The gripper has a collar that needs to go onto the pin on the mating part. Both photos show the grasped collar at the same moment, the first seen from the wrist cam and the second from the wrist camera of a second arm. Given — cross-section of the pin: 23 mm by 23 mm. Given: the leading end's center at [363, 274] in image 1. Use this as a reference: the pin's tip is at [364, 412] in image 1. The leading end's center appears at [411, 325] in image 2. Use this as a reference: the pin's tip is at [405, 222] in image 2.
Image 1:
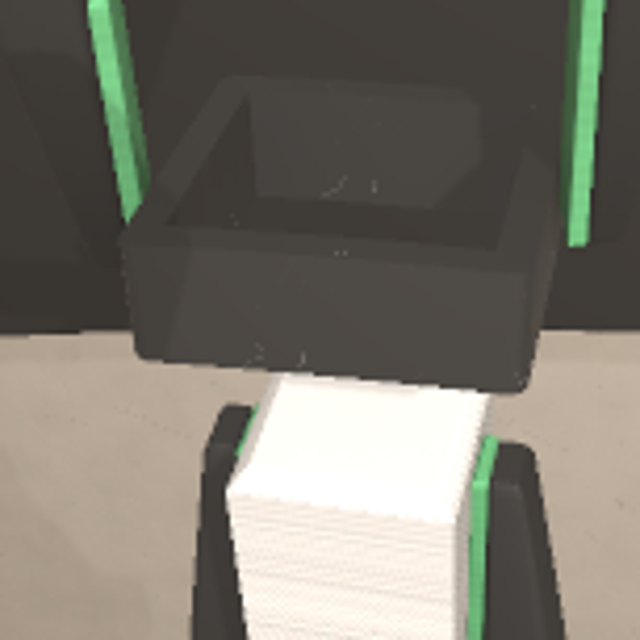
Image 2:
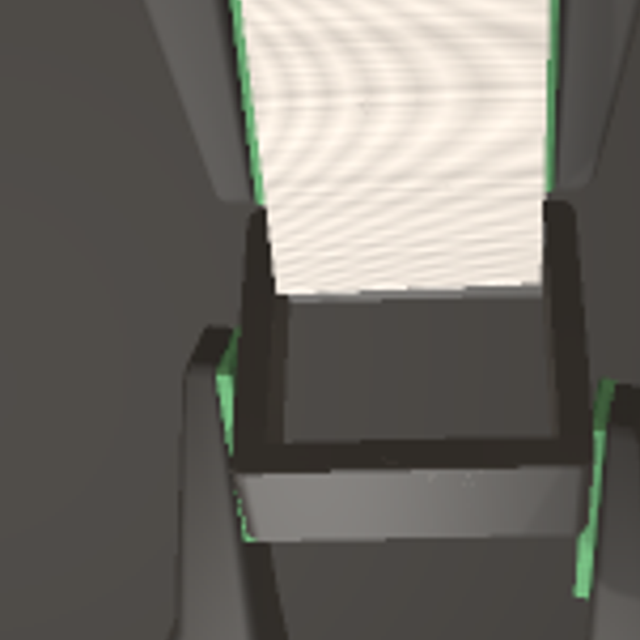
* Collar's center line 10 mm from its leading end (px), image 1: [361, 183]
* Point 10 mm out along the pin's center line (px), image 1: [360, 338]
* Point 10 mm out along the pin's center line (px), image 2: [409, 301]
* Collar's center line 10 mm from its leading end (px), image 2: [415, 385]
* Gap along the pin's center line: 15.8 mm
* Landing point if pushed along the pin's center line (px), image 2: [406, 203]
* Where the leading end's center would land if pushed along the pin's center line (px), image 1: [369, 393]
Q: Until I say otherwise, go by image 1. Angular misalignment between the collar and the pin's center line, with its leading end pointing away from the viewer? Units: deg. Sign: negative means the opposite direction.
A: -8
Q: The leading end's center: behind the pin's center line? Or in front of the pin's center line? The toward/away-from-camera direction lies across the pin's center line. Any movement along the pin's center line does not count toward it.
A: Behind
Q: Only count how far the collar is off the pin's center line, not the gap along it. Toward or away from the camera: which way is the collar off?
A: Away from the camera
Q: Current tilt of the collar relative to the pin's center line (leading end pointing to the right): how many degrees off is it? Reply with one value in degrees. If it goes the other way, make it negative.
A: -1
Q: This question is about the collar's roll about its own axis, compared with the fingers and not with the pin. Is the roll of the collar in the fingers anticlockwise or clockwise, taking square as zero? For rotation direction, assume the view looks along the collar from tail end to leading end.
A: Clockwise
